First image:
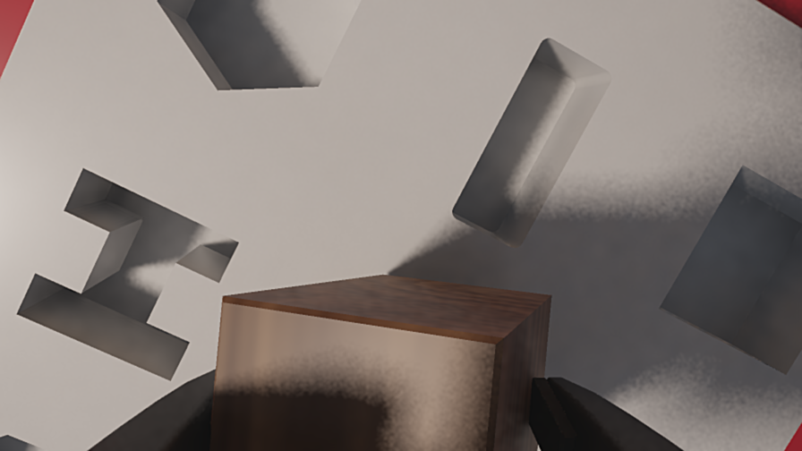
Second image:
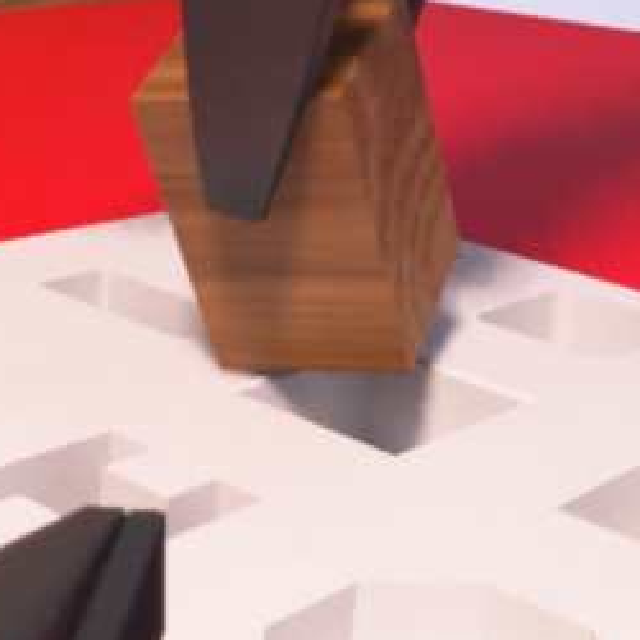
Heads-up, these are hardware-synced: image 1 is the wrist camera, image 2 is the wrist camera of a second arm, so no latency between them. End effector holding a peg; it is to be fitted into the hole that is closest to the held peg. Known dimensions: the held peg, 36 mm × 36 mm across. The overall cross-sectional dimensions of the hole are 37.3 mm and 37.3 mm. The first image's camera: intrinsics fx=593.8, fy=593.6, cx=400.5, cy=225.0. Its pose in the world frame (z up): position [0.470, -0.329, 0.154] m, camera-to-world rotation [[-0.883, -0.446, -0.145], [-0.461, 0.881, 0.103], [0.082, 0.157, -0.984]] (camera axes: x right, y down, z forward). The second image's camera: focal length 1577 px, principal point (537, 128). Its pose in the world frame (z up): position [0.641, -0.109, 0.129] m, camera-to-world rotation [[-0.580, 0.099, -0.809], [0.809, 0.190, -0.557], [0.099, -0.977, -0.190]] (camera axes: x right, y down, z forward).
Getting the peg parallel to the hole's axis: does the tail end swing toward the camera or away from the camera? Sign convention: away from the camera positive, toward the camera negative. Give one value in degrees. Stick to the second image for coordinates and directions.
22
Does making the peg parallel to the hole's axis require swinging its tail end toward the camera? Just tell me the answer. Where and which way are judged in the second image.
No
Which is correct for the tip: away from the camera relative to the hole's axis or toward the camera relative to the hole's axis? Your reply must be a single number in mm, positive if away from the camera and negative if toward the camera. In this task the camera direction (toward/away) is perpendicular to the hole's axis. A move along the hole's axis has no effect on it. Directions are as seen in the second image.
14
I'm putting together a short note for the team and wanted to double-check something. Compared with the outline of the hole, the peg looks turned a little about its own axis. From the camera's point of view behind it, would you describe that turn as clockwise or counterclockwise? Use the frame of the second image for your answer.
Counterclockwise
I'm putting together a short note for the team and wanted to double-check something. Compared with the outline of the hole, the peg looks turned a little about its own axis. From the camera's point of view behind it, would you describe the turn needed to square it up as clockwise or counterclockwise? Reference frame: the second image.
Clockwise
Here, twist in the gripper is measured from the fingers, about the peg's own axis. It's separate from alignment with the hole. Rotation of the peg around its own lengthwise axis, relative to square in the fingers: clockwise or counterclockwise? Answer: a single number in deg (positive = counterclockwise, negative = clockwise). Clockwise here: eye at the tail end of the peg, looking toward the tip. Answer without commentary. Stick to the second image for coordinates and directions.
-3
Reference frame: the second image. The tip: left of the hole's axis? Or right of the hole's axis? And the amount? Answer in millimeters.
Left, 8 mm
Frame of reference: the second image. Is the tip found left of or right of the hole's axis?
Left
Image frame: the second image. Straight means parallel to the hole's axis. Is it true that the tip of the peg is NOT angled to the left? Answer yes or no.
yes
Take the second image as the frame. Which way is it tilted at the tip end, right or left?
right
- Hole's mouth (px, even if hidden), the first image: (394, 399)
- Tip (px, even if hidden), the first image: (456, 369)
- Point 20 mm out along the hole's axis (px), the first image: (401, 444)
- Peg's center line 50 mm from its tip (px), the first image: (363, 446)
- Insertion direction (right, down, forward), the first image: [-0.08, -0.16, 0.98]
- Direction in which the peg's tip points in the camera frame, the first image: [0.33, 0.03, 0.94]
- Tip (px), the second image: (344, 307)
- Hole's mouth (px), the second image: (383, 393)
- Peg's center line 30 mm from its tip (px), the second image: (308, 176)
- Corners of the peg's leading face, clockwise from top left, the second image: (288, 248), (456, 250), (408, 374), (225, 368)
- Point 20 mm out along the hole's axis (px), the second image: (392, 286)
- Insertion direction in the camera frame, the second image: [-0.10, 0.98, 0.19]
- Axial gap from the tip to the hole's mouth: 11 mm
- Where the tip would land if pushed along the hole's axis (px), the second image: (340, 362)
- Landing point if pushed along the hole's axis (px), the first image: (447, 350)
